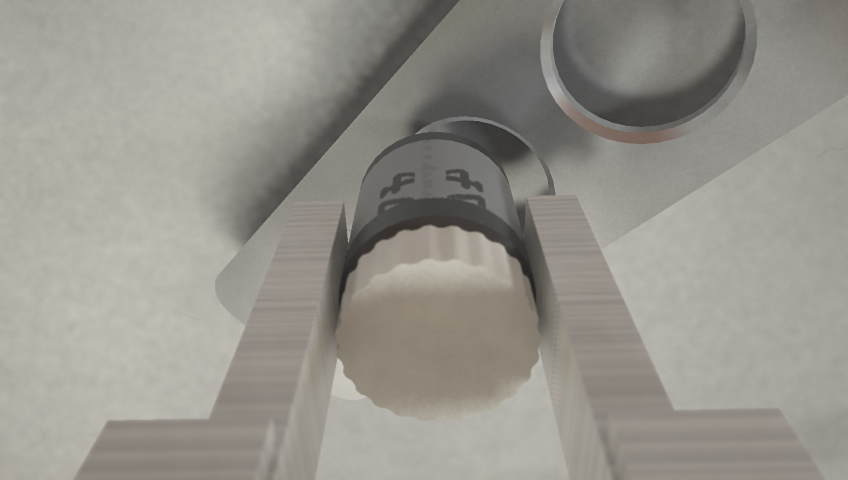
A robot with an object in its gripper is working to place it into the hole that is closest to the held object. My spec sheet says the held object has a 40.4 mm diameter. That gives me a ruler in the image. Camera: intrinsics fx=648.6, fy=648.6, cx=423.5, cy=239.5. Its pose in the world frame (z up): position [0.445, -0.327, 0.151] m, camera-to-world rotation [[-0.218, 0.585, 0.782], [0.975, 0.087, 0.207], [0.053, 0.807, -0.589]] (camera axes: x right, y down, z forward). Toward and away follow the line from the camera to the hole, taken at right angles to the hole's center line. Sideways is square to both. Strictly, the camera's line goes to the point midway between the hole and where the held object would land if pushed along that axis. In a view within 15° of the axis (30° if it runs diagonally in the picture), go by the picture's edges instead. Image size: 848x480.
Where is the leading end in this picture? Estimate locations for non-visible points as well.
[434, 200]
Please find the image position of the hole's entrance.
[473, 192]
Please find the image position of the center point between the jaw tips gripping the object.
[435, 237]
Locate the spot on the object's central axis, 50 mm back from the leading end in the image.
[437, 310]
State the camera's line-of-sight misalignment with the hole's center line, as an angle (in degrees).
34.9°
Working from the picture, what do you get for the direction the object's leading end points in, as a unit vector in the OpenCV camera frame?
[0.00, -0.50, 0.87]
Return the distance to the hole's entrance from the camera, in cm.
18.2 cm
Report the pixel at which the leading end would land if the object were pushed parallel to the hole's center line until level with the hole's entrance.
[446, 181]
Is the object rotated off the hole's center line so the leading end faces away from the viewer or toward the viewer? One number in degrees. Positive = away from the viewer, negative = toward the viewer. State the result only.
13.9
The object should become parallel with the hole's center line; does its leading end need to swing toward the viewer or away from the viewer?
Toward
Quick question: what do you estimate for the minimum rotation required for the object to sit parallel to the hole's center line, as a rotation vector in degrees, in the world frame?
[15, 10, 8]
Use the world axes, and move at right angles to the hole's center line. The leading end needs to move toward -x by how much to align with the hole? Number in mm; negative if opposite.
0.6
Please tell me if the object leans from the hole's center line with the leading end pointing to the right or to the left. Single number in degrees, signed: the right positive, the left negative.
-14.1
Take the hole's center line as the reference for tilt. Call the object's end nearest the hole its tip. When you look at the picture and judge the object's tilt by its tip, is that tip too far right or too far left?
The tip is too far left.
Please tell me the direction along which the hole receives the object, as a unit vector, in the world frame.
[0.19, 0.42, -0.89]
